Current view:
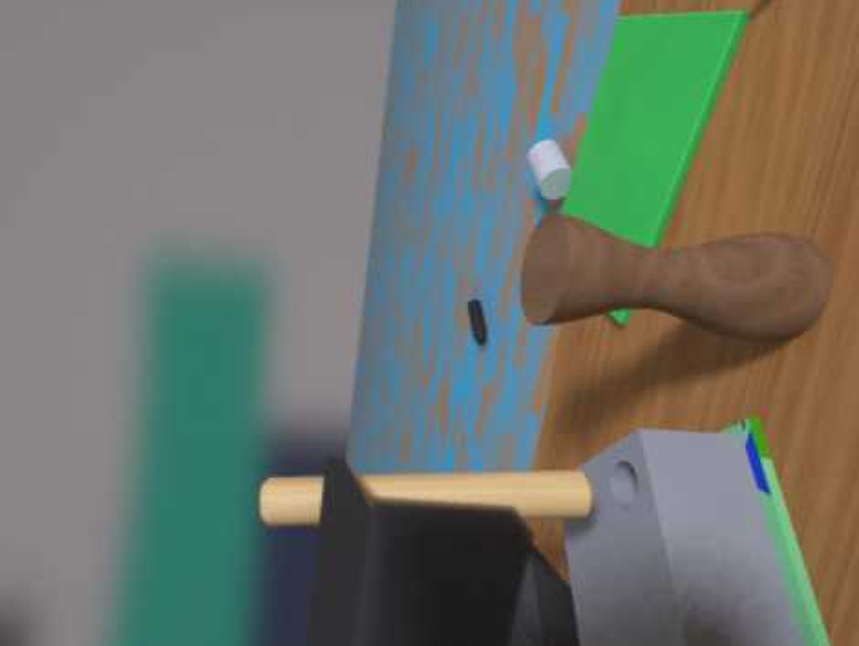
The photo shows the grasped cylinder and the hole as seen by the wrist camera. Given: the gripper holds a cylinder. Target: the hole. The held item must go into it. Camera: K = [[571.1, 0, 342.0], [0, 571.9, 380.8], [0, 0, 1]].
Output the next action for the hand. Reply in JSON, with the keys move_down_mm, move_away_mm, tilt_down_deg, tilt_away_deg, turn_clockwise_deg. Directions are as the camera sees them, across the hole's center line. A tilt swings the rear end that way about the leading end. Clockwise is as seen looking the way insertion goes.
{"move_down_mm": -3.1, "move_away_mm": 2.3, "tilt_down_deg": -5, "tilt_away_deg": -6, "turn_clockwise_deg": 0}
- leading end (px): [587, 493]
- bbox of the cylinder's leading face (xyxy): [580, 476, 594, 510]
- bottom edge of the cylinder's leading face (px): [588, 510]
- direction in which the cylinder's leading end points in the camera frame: [1.00, -0.03, 0.00]
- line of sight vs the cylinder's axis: 68°
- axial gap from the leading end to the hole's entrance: 12.2 mm
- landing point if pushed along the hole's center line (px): [628, 495]
